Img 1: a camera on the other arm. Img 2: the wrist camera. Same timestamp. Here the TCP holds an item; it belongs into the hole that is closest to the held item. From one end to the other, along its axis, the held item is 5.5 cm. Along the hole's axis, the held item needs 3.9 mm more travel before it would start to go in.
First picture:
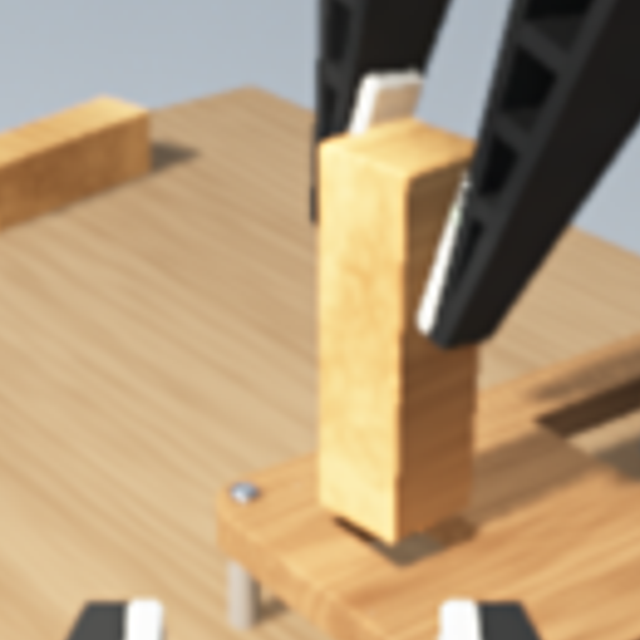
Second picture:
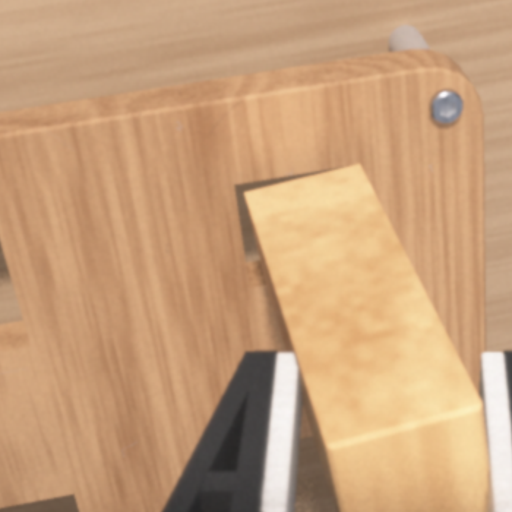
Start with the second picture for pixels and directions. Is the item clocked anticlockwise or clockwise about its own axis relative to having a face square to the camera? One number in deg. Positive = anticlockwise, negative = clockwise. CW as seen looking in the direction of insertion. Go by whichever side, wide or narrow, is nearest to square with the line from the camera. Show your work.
Across its tip, its midline runs from (258, 241) to (364, 214)
Square to the camera, that would run from (261, 248) to (362, 207)
So it's rolled about 9° clockwise
So: -9
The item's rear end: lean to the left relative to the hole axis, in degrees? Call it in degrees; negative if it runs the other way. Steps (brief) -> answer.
Tip at (311, 227)
50 mm back along its center line: (404, 457)
If it were straight, that would be at (395, 462)
The difference has a component of 9.3 px to the right
At about 9.66 px/mm, that's 9.3 / 9.66 = 1.0 mm
Its rear end leans asin(1.0 / 50) = 1° that way, so its tip points to the left
So: -1
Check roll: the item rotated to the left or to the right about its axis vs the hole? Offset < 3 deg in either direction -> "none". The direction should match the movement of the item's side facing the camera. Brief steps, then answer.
Across its tip, its midline runs from (258, 241) to (364, 214)
Matched to the hole, that would run from (258, 237) to (365, 218)
So it's rolled about 5° to the left
So: left
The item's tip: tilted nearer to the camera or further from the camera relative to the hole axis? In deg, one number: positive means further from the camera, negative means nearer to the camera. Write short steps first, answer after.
If it were straight, the item would be seen about 31° from end-on
It's seen about 31° from end-on
Its rear end leans 31 - 31 = 0°
So: 0
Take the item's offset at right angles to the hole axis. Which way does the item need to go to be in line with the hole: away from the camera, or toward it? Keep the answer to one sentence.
It needs to go away from the camera.
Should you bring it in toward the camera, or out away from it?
Out away from it
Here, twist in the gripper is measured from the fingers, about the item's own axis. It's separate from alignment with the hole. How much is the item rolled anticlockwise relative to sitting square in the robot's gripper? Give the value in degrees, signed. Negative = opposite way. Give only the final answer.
8
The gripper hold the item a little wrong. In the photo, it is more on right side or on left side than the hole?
Right side
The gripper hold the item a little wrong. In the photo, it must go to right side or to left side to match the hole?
Left side
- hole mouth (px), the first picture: (408, 526)
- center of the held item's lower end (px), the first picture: (394, 505)
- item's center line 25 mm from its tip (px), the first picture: (399, 351)
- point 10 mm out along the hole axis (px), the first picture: (411, 468)
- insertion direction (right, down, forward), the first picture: [0.00, 0.81, 0.59]
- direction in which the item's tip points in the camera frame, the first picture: [0.02, 0.81, 0.58]
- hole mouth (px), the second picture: (300, 228)
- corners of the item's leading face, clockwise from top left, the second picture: (247, 193), (356, 166), (372, 260), (269, 286)
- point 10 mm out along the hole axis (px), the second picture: (313, 264)
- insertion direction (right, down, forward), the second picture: [-0.20, -0.58, 0.79]
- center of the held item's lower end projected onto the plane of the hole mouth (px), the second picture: (307, 214)
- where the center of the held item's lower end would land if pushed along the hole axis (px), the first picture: (393, 528)
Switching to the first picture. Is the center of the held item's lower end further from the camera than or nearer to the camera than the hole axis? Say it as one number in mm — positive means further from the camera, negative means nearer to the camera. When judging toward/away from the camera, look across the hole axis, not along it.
-0.5
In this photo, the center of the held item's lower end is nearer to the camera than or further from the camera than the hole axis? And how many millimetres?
0.5 mm nearer
